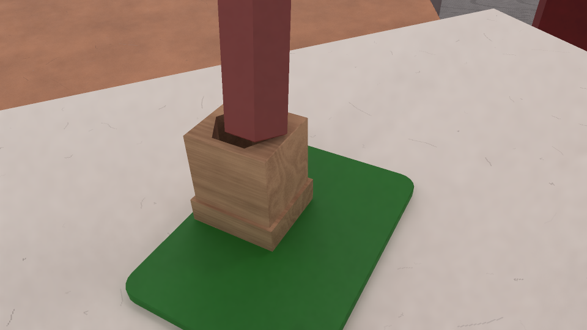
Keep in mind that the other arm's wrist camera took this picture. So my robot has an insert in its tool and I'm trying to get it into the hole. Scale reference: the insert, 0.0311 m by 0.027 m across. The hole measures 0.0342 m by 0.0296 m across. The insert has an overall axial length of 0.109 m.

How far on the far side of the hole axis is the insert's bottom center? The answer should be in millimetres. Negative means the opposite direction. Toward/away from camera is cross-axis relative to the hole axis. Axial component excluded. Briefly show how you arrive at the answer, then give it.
Bottom at x=257, y=126, hole at x=246, y=126
Gap along the axis ≈ 1.6 mm
Pushed straight in, it lands at x=257, y=129
Its miss has a component of 4.2 px nearer to the camera
Scale that way ≈ 1.24 px/mm
Offset = 4.2 / 1.24 = 3.4 mm
Answer: -3.4

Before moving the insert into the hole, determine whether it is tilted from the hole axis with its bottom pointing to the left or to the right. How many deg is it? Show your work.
Bottom at x=257, y=126
50 mm back along its center line: x=256, y=12
If it were straight, that would be at x=248, y=16
The difference has a component of 8.4 px to the right
At about 2.61 px/mm, that's 8.4 / 2.61 = 3.2 mm
Its top leans asin(3.2 / 50) = 4° that way, so its bottom points to the left
Answer: Left, 4 degrees

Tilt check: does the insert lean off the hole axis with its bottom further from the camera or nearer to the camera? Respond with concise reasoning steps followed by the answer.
Bottom at x=257, y=126
50 mm back along its center line: x=256, y=12
If it were straight, that would be at x=248, y=16
The difference has a component of 4.5 px further from the camera
At about 0.97 px/mm, that's 4.5 / 0.97 = 4.6 mm
Its top leans asin(4.6 / 50) = 5° that way, so its bottom points nearer to the camera
Answer: Nearer
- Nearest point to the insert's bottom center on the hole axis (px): x=246, y=123
